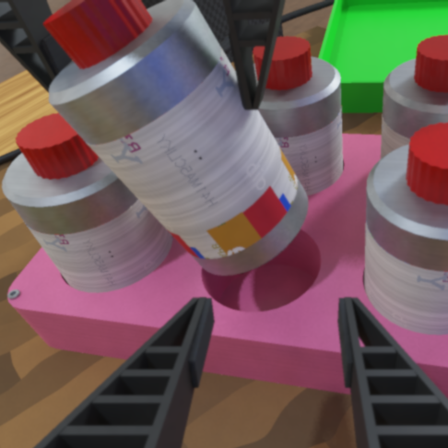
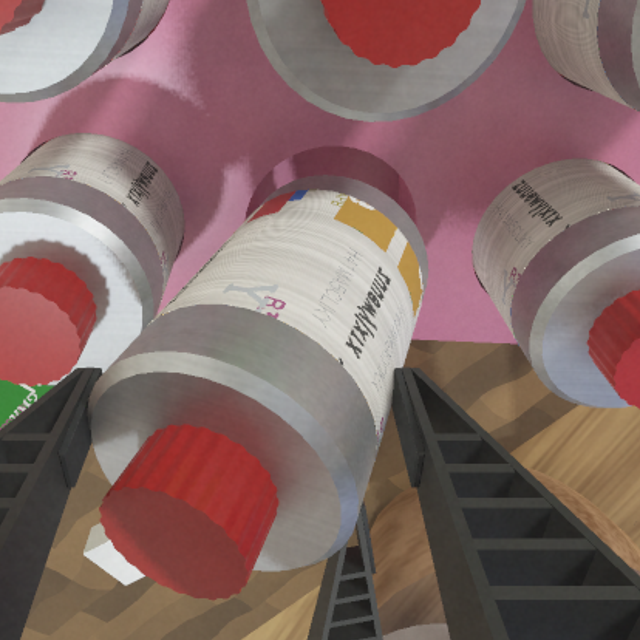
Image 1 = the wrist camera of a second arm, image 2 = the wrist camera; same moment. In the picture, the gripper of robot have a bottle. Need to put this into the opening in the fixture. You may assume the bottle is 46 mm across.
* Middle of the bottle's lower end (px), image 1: (253, 228)
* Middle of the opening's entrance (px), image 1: (261, 262)
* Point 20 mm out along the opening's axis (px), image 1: (252, 225)
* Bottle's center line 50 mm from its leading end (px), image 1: (169, 114)
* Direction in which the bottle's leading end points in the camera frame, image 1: [0.43, 0.64, 0.64]
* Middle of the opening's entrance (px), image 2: (330, 230)
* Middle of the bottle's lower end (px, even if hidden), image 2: (335, 260)
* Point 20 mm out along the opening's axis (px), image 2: (336, 264)
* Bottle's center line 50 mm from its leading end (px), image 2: (262, 387)
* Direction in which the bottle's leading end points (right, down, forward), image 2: [0.34, -0.52, 0.78]
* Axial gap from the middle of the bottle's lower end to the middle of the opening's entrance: 18.6 mm
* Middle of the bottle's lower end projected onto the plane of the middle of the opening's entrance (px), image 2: (330, 230)
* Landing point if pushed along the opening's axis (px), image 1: (261, 262)
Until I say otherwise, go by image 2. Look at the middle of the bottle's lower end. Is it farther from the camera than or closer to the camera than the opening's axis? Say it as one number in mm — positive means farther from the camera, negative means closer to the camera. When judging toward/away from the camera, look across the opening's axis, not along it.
-0.3
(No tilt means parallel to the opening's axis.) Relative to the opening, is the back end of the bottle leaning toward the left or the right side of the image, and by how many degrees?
Toward the left side, 20.1 degrees
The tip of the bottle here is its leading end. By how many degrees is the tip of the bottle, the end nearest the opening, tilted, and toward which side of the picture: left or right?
20.1° to the right
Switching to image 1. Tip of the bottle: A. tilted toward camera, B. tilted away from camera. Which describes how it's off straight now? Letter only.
A
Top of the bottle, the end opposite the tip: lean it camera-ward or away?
Camera-ward
